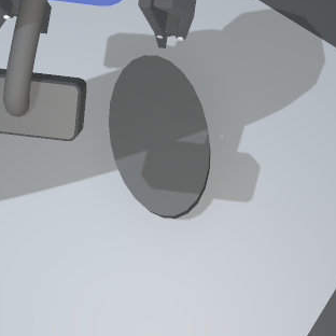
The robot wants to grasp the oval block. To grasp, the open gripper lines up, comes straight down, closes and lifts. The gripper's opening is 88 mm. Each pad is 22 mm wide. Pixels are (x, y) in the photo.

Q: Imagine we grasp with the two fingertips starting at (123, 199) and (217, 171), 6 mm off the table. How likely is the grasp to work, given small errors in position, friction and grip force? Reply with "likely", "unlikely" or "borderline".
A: likely
